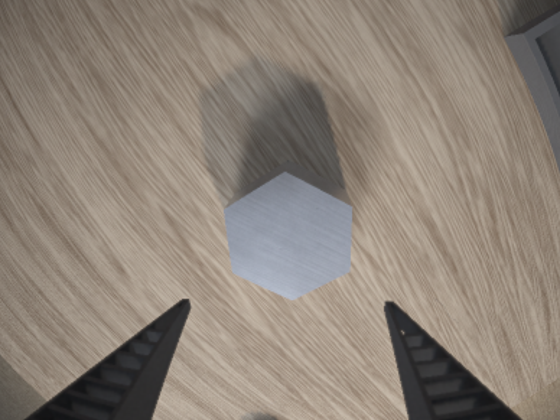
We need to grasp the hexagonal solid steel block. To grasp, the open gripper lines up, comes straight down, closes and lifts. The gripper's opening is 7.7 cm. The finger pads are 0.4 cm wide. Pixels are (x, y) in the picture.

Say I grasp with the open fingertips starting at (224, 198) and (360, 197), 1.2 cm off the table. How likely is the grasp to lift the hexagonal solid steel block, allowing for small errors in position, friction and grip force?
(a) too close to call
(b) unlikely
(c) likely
a
